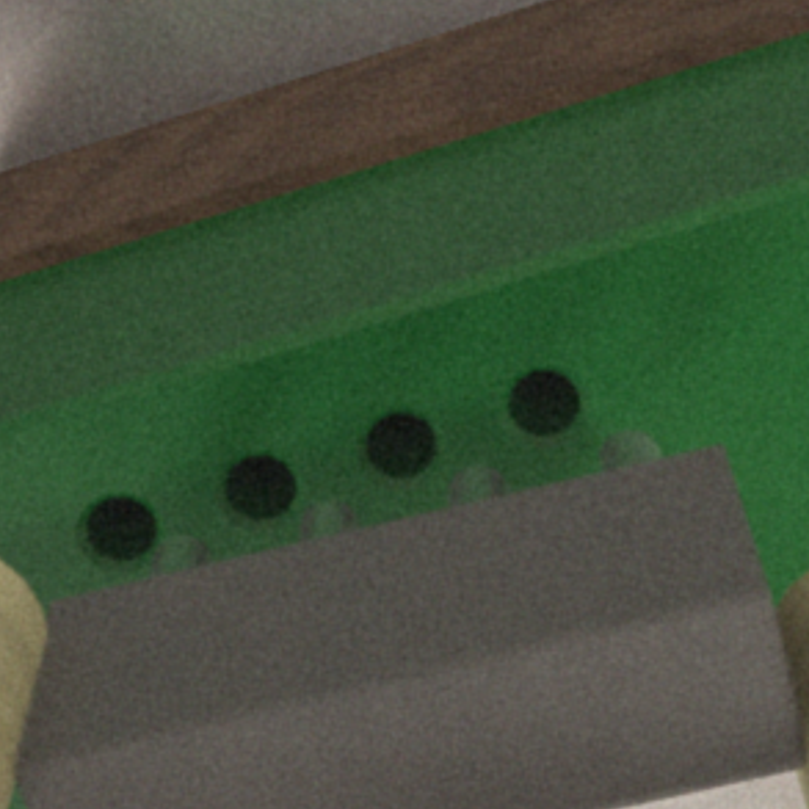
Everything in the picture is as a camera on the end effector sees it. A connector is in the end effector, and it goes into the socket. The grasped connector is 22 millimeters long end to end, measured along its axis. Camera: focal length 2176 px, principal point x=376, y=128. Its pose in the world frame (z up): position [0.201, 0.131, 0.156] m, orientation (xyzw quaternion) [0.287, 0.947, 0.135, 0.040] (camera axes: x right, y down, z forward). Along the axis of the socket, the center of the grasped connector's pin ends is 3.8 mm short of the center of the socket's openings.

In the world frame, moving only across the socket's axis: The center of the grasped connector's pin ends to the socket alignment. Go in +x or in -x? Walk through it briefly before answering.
Move right ≈ -3.9 mm, along [-0.83, 0.56, 0.00]
Move away from the camera ≈ -0.4 mm, along [0.56, 0.83, 0.00]
x: -3.9 × -0.83 + -0.4 × 0.56 = 3.0 mm
Answer: +x
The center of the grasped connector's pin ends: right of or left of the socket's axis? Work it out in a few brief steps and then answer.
Leading end at x=404, y=509, socket at x=330, y=470
Gap along the axis ≈ 3.8 mm
Pushed straight in, it lands at x=403, y=477
Its miss has a component of 72.8 px right
Scale that way ≈ 18.59 px/mm
Offset = 72.8 / 18.59 = 3.9 mm
Answer: right
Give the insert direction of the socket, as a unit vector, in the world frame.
[0.00, 0.00, -1.00]
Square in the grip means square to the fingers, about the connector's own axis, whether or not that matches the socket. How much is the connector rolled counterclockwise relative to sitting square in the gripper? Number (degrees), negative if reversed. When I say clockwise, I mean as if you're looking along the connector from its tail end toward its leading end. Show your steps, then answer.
Across its leading end, its midline runs from x=158, y=567 to x=655, y=450
Square in the fingers, that would run from x=147, y=507 to x=661, y=511
So it's rolled about 15° counterclockwise
Answer: 15
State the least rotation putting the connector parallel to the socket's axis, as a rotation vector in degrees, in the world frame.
[2, -2, 0]
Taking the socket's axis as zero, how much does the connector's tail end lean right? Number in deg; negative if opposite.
0
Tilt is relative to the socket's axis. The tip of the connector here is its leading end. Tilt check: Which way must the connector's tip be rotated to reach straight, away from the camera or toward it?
The tip must be rotated 3° away from the camera.
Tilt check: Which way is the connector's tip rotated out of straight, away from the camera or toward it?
The tip is rotated 3° toward the camera.
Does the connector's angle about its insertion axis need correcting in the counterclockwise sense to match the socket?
Yes.
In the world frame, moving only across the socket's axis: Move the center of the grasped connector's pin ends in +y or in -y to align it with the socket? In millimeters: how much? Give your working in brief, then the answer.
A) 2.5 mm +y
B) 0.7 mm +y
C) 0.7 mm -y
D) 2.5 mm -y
Move right ≈ -3.9 mm, along [-0.83, 0.56, 0.00]
Move away from the camera ≈ -0.4 mm, along [0.56, 0.83, 0.00]
y: -3.9 × 0.56 + -0.4 × 0.83 = -2.5 mm
Answer: D
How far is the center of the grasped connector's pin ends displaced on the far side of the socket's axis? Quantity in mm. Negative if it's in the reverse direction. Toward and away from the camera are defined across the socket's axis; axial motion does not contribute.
0.4
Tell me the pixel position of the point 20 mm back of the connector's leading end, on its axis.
x=409, y=737
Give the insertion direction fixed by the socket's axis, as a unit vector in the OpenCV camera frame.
[0.00, -0.28, 0.96]
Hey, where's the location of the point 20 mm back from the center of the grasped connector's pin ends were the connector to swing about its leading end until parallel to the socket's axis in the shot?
x=410, y=716
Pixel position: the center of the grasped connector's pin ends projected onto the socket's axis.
x=329, y=502
